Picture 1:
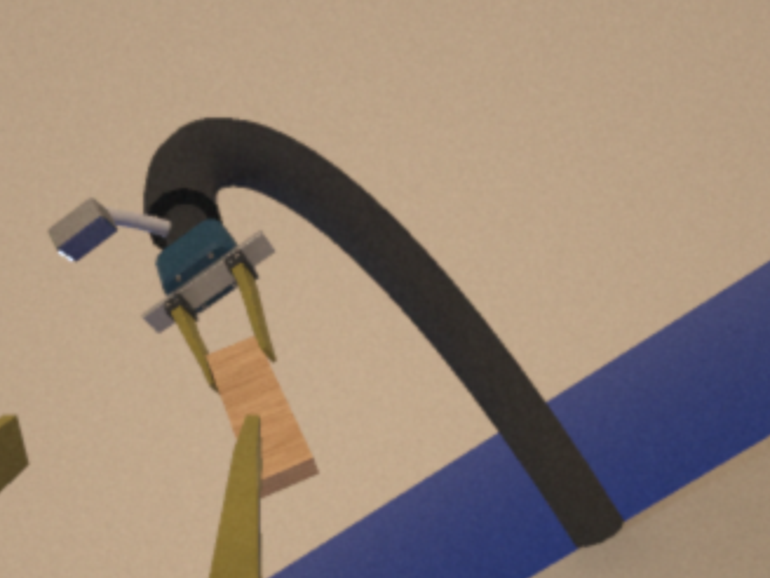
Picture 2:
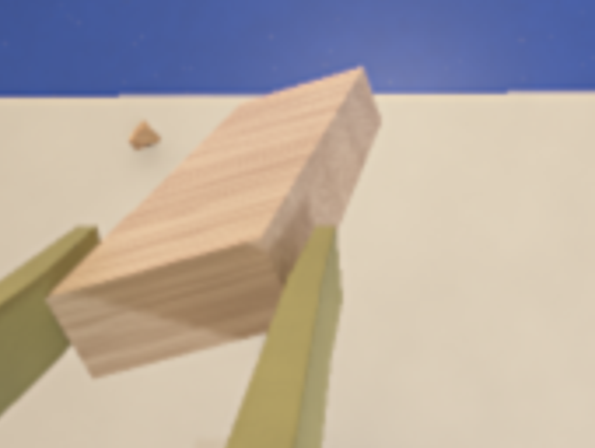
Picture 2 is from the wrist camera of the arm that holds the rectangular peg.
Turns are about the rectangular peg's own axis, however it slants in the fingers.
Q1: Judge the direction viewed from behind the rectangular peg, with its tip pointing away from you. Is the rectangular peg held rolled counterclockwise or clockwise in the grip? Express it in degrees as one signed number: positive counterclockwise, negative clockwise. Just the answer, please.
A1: 16
